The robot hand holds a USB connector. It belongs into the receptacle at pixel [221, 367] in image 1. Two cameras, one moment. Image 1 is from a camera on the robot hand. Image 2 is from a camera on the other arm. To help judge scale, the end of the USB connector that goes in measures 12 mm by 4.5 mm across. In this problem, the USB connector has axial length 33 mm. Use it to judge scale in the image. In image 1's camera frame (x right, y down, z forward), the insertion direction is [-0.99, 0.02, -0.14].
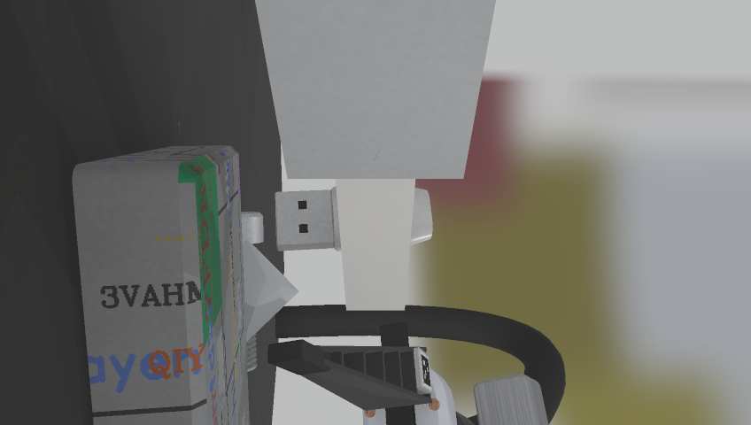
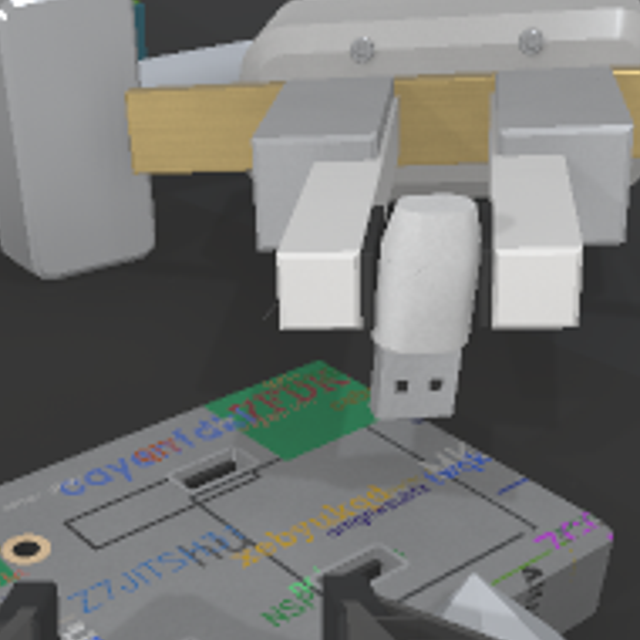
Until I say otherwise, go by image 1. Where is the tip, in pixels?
(276, 221)
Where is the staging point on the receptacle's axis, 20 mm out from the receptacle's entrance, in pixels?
(328, 361)
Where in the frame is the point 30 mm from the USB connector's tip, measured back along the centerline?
(414, 215)
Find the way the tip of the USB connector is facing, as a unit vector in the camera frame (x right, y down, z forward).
[-0.99, 0.05, -0.12]
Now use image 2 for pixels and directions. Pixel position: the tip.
(410, 411)
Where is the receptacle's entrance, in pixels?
(213, 469)
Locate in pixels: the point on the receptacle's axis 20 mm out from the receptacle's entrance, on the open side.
(215, 356)
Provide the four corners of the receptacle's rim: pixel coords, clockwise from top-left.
(170, 475), (234, 448), (255, 463), (191, 490)
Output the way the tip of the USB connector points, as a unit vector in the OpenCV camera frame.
[-0.02, 0.82, 0.57]
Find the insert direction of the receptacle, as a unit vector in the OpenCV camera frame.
[-0.01, 0.81, 0.59]
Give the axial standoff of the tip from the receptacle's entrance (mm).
10.2 mm
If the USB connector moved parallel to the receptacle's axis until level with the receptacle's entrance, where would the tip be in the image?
(403, 467)
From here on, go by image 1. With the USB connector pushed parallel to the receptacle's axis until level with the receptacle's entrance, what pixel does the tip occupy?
(227, 222)
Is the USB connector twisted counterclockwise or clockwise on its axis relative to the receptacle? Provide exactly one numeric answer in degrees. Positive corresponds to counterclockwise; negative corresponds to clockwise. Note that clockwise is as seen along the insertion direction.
-30.1
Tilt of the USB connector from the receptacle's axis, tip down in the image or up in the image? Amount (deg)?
Down, 1.2 degrees
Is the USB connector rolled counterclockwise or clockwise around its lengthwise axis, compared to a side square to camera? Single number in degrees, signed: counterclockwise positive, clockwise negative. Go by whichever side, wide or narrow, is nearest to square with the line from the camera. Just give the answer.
-20.1
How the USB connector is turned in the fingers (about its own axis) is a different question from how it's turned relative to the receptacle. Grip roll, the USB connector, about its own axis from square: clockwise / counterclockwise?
Counterclockwise
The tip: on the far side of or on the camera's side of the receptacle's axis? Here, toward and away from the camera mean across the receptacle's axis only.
Far side
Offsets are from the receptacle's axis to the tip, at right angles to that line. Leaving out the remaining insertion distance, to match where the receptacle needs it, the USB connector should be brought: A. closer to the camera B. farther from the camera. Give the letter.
A
